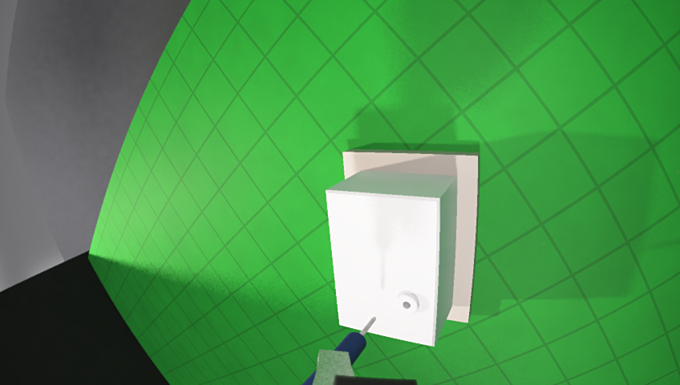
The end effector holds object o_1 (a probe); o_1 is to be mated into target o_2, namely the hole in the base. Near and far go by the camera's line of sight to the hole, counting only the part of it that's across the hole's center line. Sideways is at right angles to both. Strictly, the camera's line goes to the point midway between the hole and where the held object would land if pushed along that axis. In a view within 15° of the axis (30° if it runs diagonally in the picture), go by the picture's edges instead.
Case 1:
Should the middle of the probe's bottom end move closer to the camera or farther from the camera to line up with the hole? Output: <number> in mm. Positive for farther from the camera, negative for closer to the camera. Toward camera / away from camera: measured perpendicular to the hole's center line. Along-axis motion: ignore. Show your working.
Tip at x=375, y=316, hole at x=406, y=305
Gap along the axis ≈ 9.3 mm
Pushed straight in, it lands at x=383, y=306
Its miss has a component of 13.9 px farther from the camera
Scale that way ≈ 1.52 px/mm
Offset = 13.9 / 1.52 = 9.1 mm
=> -9.1
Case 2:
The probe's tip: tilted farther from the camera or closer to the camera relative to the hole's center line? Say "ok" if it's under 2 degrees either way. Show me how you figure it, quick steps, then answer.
Tip at x=375, y=316
30 mm back along its center line: x=355, y=342
If it were straight, that would be at x=347, y=354
The difference has a component of 11.9 px closer to the camera
At about 1.51 px/mm, that's 11.9 / 1.51 = 7.9 mm
Its rear end leans asin(7.9 / 30) = 15° that way, so its tip points farther from the camera
=> farther
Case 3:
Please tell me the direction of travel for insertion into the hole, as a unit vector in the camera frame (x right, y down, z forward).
[0.48, -0.29, 0.83]
